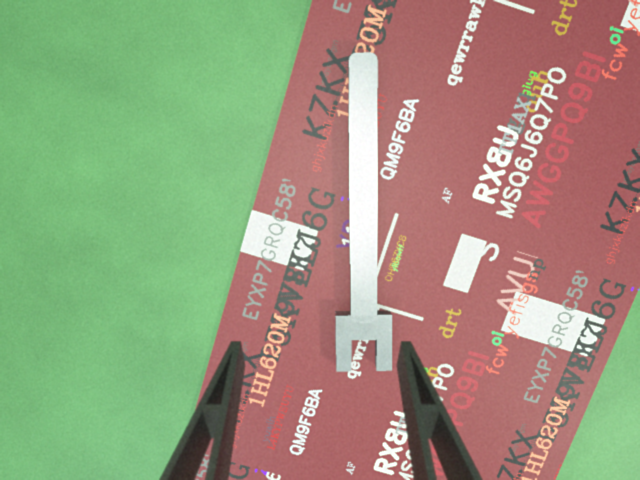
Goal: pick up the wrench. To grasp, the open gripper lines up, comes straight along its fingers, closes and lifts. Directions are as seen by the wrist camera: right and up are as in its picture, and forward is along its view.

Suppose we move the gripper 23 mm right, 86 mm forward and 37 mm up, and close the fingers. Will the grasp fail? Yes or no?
No

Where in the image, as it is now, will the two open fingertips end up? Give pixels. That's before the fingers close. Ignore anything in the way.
[319, 235] and [412, 235]

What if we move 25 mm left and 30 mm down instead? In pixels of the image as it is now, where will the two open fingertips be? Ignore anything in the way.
[159, 453] and [314, 453]

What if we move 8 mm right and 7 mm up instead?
[270, 329] and [425, 329]

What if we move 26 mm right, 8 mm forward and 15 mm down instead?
[329, 393] and [474, 393]

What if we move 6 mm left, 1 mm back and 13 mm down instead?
[221, 399] and [378, 399]

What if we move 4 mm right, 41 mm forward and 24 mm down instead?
[270, 387] and [388, 387]

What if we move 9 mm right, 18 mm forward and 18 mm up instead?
[278, 286] and [414, 286]

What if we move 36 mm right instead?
[362, 353] and [517, 353]
